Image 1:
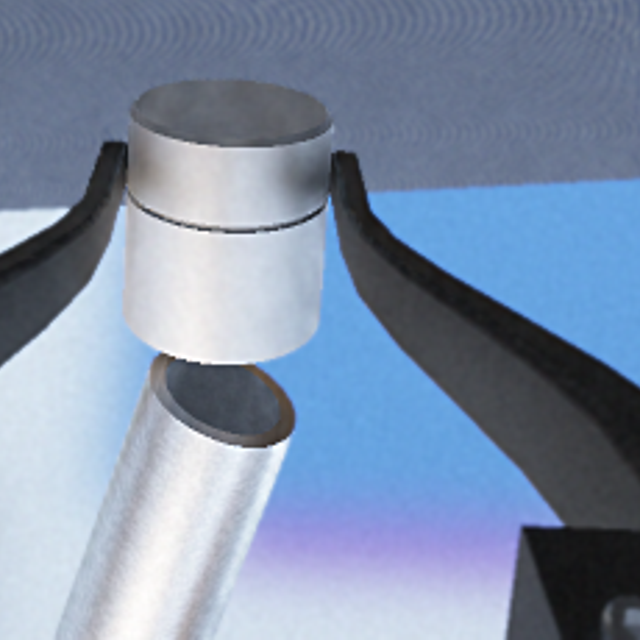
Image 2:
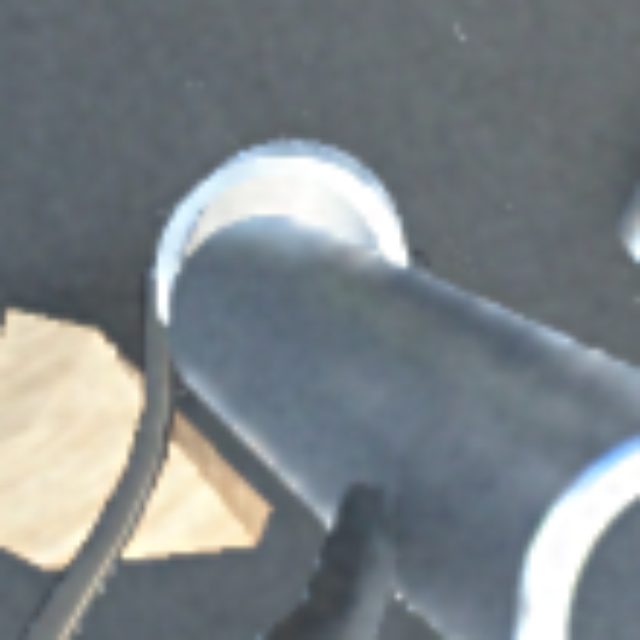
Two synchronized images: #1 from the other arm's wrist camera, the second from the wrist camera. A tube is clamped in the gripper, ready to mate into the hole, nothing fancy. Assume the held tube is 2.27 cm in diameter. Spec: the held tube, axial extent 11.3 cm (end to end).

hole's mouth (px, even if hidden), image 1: x=221, y=307
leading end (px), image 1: x=222, y=392
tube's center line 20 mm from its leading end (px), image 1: x=179, y=510
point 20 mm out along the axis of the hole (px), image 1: x=214, y=431
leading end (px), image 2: x=268, y=315
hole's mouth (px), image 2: x=281, y=278
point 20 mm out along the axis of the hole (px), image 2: x=272, y=302
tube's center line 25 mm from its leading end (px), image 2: x=324, y=354
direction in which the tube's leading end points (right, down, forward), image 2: [-0.41, -0.06, 0.91]
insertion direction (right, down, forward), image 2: [-0.14, -0.05, 0.99]
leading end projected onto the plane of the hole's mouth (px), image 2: x=274, y=300
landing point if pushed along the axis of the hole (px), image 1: x=226, y=317

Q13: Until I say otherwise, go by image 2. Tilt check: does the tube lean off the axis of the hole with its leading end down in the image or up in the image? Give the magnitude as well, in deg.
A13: 1 degree up

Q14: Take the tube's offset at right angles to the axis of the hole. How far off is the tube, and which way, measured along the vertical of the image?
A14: 2.6 mm toward the bottom

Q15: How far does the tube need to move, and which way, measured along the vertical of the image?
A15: 2.6 mm toward the top

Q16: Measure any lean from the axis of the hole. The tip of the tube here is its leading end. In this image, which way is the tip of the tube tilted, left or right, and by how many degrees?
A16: Left, 16 degrees

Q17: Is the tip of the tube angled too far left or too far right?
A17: Too far left

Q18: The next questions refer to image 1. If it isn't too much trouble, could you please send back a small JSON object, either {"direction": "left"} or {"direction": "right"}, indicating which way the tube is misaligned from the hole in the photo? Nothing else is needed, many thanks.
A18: {"direction": "right"}

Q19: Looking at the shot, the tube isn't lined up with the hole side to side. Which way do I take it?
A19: Left
